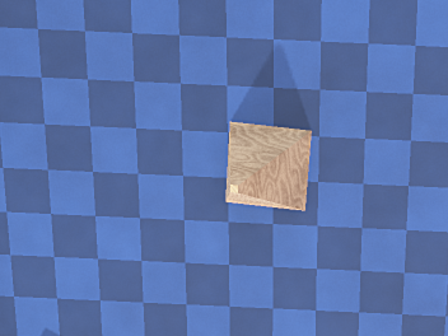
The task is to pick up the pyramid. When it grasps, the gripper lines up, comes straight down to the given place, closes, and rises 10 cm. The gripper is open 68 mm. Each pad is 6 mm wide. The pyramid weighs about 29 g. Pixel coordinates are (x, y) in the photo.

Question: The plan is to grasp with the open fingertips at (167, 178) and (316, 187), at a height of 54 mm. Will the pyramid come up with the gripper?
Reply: Yes.
